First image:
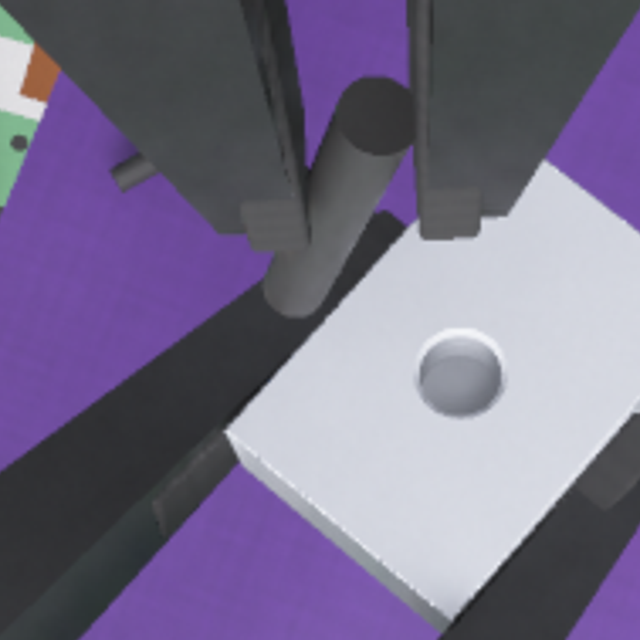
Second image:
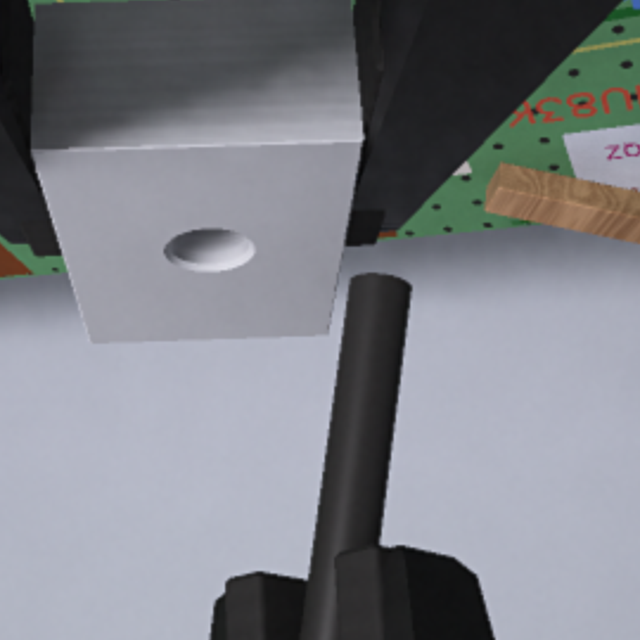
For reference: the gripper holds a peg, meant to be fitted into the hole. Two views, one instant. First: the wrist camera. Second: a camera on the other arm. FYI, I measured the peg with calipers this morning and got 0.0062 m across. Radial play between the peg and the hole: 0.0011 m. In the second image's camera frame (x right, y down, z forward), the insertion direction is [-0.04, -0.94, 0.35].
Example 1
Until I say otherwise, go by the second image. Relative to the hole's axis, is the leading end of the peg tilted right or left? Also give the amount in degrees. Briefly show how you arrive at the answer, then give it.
Leading end at [380, 284]
30 mm back along its center line: [340, 590]
If it were straight, that would be at [407, 588]
The difference has a component of 65.7 px left
At about 11.11 px/mm, that's 65.7 / 11.11 = 5.9 mm
Its tail end leans asin(5.9 / 30) = 11° that way, so its leading end points right
=> 11° right
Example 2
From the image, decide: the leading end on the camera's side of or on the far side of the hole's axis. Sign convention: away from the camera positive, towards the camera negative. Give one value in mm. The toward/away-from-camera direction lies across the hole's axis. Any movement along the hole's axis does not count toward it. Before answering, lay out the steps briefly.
The second image: leading end at [380, 284], hole at [209, 250]
The first image: leading end at [294, 286], hole at [460, 373]
Let g be the gap along the axis, d the offset away from the second image's camera, and s the offset to the right in the second image
s ≈ 17.1 mm
In the second image it looks 3.8 mm out along the axis: 0.88 g + 0.47 d - 0.04 s = 3.8
In the first image it looks 7.2 mm out along the axis: 0.28 g + 0.82 d + 0.51 s = 7.2
Solving: g = 7.4 mm, d = -4.4 mm
=> -4.4
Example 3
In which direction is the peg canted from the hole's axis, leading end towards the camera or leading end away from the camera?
Towards
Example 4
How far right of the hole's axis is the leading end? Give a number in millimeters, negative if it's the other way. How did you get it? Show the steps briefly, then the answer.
Leading end at [380, 284], hole at [209, 250]
Gap along the axis ≈ 7.2 mm
Pushed straight in, it lands at [374, 219]
Its miss has a component of 166.9 px right
Scale that way ≈ 9.79 px/mm
Offset = 166.9 / 9.79 = 17.0 mm
=> +17.0
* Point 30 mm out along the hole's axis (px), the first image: [468, 272]
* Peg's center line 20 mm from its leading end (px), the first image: [327, 219]
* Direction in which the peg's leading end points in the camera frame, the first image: [-0.21, 0.20, 0.96]
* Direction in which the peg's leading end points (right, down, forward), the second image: [0.15, -0.96, 0.23]
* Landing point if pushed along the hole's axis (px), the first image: [300, 310]
